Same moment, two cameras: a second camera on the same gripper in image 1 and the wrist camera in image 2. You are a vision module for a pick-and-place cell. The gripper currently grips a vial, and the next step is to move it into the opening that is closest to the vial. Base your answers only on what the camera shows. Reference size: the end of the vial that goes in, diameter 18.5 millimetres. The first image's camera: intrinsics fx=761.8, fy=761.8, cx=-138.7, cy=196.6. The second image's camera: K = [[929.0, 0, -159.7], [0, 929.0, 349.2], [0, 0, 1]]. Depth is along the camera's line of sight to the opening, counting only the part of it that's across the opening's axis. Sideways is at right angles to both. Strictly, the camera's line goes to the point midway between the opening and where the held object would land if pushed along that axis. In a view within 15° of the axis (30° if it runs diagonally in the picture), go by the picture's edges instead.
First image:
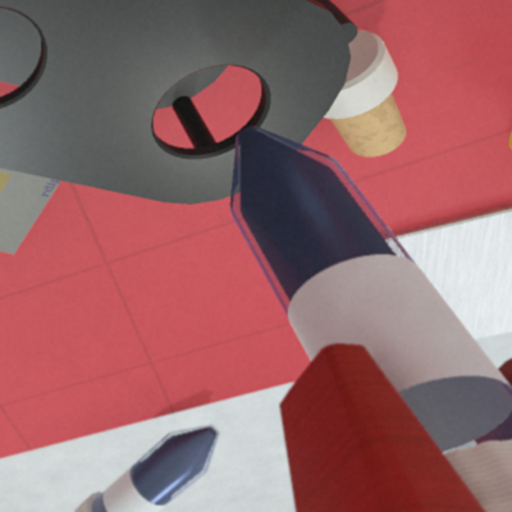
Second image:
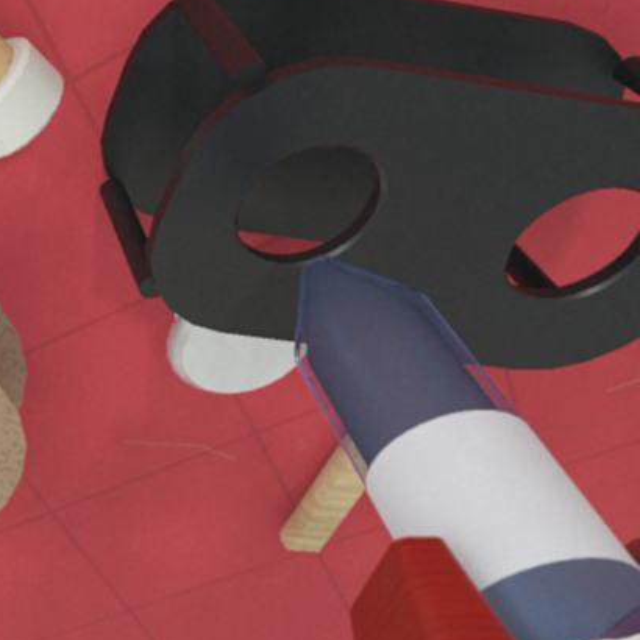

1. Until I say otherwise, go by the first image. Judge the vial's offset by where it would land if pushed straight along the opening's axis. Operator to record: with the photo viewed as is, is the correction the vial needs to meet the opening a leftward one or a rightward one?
Leftward
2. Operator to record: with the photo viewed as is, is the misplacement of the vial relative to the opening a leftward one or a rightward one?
Rightward
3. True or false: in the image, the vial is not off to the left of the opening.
True
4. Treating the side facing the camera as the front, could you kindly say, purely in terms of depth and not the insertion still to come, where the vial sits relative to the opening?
In front of it
